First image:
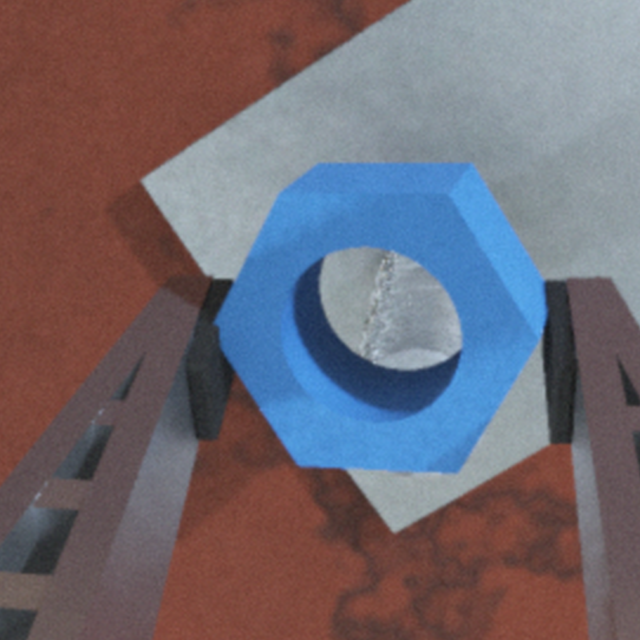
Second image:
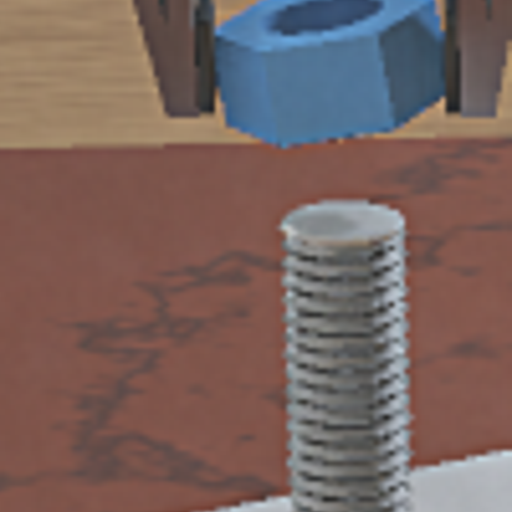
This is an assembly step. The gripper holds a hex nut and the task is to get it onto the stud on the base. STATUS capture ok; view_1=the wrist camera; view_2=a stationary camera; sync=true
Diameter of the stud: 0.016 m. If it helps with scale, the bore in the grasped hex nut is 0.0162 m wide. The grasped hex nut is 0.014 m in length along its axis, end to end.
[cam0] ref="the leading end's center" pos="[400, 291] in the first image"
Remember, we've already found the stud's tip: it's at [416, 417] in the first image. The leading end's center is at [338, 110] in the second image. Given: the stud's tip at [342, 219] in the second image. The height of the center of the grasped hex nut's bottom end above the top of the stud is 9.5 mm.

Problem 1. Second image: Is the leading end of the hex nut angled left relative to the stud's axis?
No

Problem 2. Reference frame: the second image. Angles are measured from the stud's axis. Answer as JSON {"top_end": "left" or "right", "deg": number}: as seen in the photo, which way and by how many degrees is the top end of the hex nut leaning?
{"top_end": "left", "deg": 8}

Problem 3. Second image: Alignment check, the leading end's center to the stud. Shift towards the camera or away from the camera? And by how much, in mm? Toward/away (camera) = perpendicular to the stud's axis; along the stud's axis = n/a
Towards, 17.2 mm

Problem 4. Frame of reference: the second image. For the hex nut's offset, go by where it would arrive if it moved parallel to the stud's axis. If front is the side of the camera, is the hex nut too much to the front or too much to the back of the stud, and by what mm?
Too much to the back, 17.2 mm.

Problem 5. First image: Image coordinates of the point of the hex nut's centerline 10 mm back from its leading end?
[378, 323]

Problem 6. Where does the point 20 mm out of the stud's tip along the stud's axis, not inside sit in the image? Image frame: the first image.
[407, 498]

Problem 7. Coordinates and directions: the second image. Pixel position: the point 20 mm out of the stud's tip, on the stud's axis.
[338, 73]

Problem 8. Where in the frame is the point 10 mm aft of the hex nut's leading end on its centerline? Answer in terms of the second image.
[325, 40]

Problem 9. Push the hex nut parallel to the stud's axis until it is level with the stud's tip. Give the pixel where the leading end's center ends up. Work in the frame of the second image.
[340, 178]

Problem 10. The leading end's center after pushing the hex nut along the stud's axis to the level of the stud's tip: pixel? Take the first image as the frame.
[405, 265]

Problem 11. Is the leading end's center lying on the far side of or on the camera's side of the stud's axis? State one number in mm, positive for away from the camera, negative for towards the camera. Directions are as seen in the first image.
-16.9

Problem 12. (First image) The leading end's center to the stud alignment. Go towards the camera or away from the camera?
Away

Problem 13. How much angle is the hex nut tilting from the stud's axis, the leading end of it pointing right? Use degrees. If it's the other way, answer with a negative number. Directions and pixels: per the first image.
8

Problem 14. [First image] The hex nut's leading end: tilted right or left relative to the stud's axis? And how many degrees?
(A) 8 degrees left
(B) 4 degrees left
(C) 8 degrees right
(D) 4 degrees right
C
